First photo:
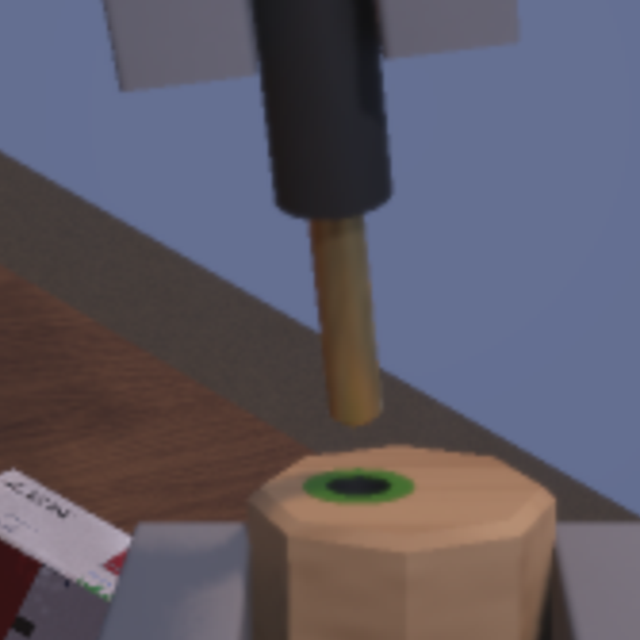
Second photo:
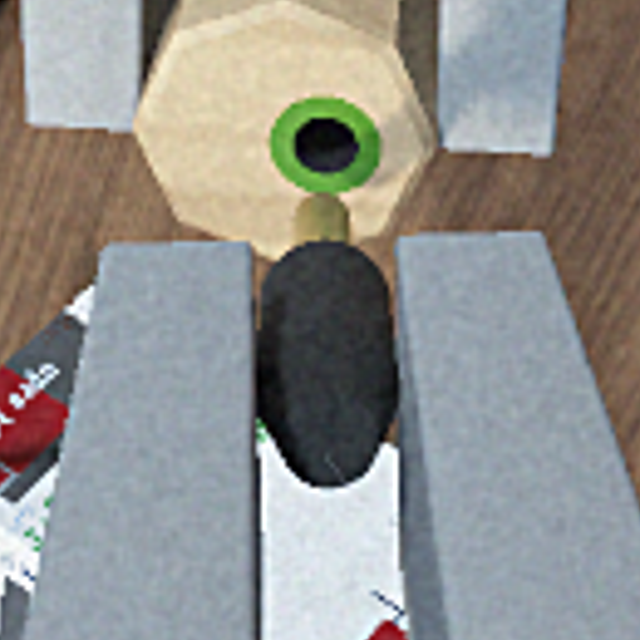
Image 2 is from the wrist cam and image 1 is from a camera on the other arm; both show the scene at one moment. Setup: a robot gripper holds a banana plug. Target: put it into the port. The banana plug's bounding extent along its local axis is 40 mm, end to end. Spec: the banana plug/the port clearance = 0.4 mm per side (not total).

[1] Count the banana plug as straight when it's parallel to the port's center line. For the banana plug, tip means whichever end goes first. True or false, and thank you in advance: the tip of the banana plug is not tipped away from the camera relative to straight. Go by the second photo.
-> False

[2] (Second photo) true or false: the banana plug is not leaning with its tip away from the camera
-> false

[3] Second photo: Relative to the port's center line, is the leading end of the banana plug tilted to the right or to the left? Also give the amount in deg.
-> left, 3°

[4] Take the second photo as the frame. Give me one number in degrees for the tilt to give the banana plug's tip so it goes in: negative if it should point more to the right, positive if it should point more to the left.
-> -3°

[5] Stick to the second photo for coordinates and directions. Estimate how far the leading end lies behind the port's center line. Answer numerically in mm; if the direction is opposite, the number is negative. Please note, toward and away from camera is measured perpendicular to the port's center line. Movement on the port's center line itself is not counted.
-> 3.2

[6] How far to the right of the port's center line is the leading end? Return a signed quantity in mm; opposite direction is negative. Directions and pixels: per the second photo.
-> 0.5
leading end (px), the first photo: (356, 416)
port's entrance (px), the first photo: (358, 486)
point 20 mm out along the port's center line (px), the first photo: (358, 211)
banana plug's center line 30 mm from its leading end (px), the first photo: (316, 33)
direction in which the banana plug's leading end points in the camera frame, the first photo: [0.09, 0.92, 0.38]
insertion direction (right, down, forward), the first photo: [0.00, 0.99, 0.11]
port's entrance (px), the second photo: (325, 145)
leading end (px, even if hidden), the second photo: (322, 217)
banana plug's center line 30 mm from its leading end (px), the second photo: (327, 374)
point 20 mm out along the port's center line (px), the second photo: (299, 311)
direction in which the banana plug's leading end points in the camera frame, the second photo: [0.01, -0.10, 1.00]
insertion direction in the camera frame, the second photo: [0.11, -0.37, 0.92]
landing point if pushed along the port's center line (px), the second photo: (327, 184)
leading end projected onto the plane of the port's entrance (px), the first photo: (356, 472)

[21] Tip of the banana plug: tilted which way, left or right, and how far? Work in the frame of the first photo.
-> 5° to the right
